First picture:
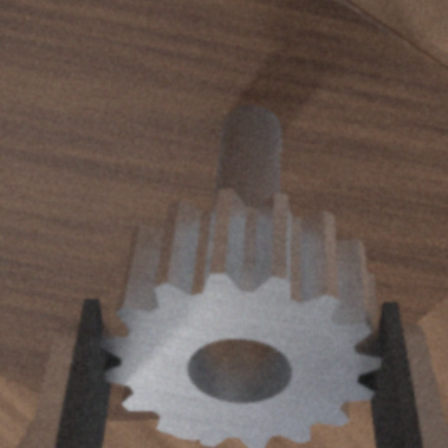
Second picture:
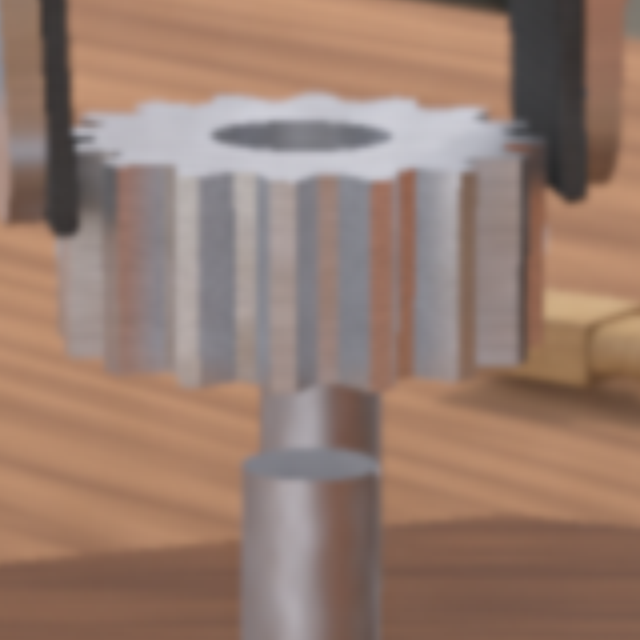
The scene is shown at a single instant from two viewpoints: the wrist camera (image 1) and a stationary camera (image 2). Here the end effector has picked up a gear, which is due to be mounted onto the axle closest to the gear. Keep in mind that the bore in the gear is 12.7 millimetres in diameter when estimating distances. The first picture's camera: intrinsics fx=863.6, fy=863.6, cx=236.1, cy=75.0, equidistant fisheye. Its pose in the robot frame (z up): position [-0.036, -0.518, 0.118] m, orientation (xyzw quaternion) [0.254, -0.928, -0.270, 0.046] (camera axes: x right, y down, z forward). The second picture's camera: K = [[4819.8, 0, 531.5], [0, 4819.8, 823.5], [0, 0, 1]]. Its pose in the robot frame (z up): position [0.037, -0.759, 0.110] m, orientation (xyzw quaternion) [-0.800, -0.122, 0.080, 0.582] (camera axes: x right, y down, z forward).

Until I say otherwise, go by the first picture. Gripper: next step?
It's lined up and straight, so guide it straight on.
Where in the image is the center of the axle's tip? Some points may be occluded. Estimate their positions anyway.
[244, 239]
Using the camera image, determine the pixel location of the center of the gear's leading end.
[244, 288]
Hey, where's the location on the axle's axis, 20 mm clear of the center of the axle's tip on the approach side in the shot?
[236, 348]
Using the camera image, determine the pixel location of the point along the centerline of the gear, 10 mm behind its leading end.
[241, 345]
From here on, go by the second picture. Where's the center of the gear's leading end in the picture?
[301, 339]
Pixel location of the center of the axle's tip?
[310, 464]
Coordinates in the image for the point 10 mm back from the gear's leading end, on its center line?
[301, 198]
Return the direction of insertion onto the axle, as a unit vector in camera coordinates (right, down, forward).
[-0.01, 0.95, 0.31]
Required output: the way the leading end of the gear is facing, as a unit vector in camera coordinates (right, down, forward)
[-0.02, 0.95, 0.31]
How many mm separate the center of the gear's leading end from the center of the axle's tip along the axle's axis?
8.9 mm
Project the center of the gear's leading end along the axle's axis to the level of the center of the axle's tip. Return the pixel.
[301, 462]
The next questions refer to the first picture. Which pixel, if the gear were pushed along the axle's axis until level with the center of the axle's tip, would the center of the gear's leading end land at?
[247, 242]
